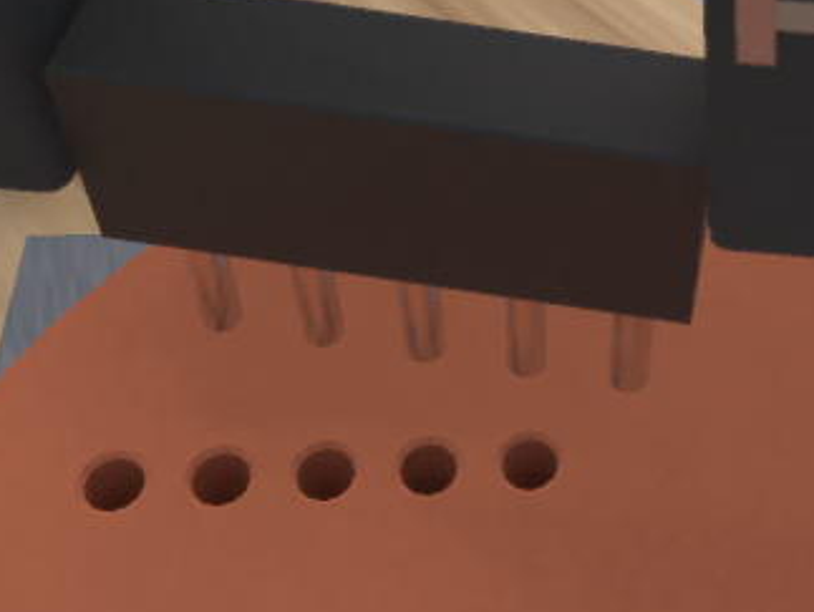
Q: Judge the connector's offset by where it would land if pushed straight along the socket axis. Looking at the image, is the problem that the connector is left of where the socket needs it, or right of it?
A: It's right of it.

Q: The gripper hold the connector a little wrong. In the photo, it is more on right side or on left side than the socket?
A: Right side

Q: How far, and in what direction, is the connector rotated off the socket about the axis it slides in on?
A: 12 degrees clockwise

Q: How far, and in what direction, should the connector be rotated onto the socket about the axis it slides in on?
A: 12 degrees counterclockwise

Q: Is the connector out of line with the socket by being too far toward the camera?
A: No

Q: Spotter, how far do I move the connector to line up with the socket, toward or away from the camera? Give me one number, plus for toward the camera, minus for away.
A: +4 mm
